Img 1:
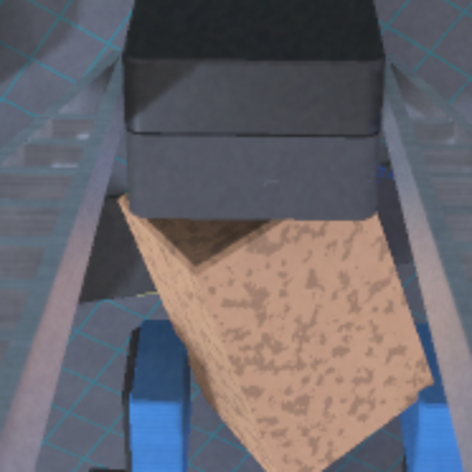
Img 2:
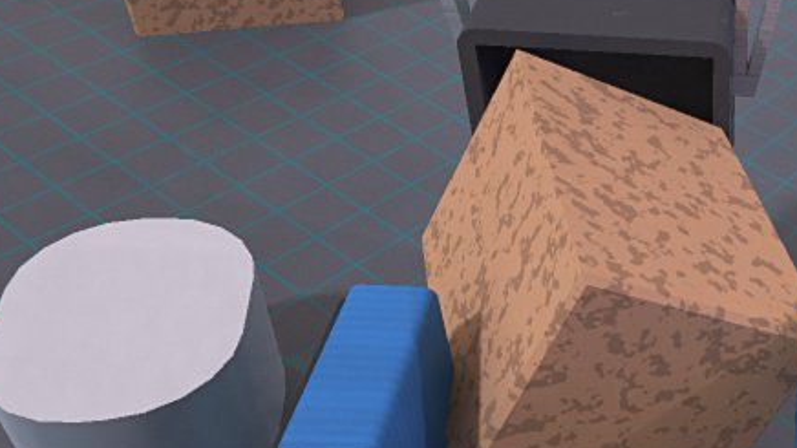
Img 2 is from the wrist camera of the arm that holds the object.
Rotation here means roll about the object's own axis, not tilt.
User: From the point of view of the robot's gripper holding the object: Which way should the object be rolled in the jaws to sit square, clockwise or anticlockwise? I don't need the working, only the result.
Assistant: Anticlockwise
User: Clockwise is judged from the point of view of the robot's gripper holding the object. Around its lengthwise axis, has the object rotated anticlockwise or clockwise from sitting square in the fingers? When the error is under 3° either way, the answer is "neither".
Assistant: Clockwise
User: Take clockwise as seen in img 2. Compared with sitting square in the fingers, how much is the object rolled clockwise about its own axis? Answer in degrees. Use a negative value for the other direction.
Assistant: +30
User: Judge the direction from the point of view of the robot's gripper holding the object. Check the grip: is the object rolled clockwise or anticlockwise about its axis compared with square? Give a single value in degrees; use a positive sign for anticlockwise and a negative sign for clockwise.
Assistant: -30
